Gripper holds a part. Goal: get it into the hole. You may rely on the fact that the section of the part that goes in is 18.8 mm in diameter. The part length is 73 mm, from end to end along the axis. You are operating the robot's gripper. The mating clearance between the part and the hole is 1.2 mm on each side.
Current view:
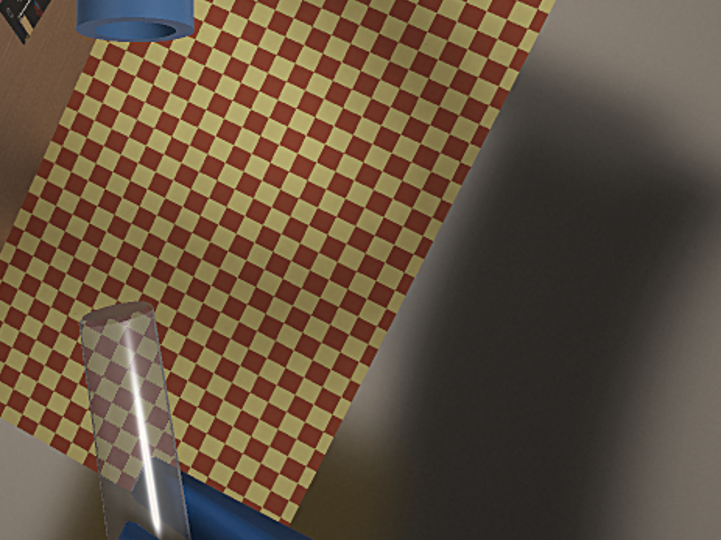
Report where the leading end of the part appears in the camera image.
[115, 310]
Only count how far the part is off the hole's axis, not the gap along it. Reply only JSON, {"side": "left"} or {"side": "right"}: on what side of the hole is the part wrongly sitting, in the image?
{"side": "left"}
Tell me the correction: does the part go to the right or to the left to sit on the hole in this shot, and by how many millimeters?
To the right, 4.2 millimeters
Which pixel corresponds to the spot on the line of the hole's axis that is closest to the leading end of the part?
[133, 318]
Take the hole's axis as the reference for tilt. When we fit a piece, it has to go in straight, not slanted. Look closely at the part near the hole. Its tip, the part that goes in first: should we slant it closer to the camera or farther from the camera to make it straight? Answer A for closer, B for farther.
A
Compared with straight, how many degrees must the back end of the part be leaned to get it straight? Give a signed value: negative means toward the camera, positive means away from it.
+5°
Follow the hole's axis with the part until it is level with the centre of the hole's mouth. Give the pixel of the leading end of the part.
[119, 36]
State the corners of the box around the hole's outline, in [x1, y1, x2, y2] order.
[94, 21, 176, 39]
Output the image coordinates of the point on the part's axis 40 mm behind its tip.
[142, 492]
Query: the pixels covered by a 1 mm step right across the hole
3.9
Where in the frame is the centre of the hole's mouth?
[135, 31]
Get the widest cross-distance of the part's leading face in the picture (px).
68 px
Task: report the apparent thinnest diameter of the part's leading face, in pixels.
13 px
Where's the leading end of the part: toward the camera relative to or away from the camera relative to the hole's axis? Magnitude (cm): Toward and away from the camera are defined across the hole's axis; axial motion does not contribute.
away, 0.67 cm
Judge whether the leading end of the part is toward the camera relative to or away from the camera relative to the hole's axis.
away
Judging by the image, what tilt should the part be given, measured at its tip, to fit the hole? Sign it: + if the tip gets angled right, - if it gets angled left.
10°
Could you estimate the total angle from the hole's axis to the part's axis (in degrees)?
11°
